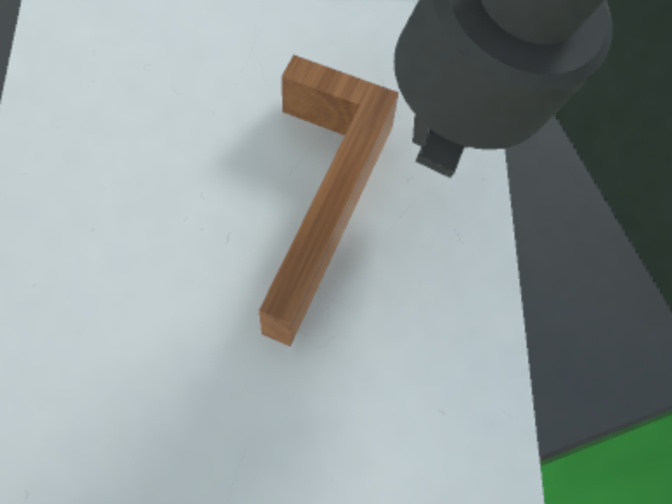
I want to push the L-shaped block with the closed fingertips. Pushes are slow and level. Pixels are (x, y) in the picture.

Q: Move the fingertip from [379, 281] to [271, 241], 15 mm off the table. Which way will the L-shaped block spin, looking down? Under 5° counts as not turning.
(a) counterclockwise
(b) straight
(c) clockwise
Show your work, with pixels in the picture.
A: In the picture, it goes mostly left.
The center of mass is at [330, 181].
The push's line passes below the center of mass.
Pushing left, below the center of mass, turns it clockwise.
Answer: c
